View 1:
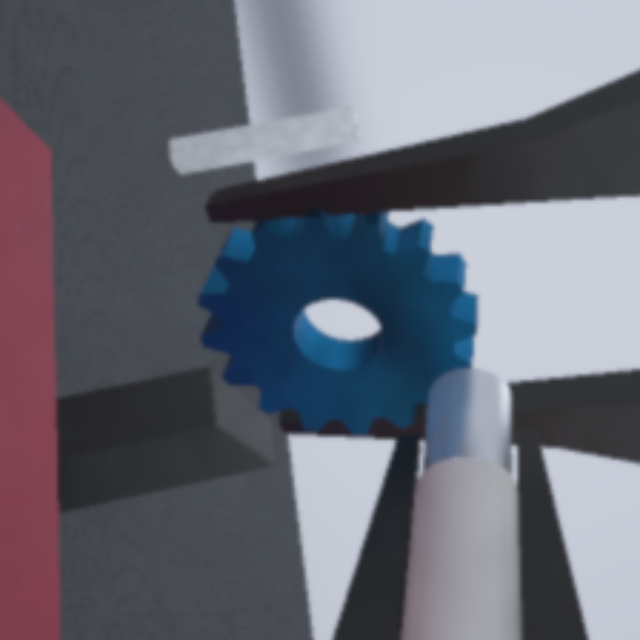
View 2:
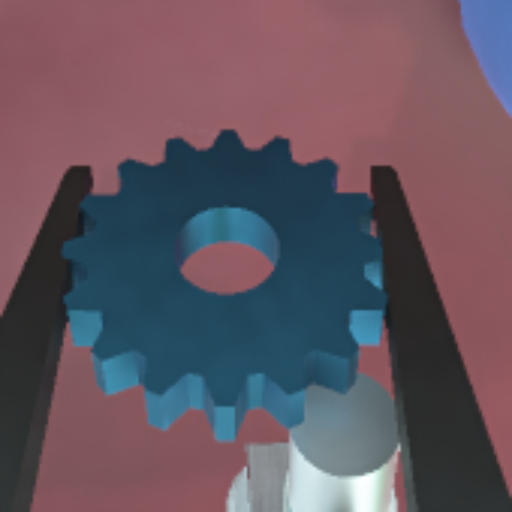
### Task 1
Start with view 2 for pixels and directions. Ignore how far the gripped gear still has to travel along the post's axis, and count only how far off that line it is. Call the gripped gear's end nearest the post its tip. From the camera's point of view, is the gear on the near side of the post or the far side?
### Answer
The far side.

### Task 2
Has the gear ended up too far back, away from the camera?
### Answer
Yes

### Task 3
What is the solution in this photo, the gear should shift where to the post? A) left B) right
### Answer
B

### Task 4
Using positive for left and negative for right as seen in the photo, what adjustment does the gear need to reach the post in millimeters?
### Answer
-15 mm

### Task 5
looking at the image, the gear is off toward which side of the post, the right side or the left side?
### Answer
the left side
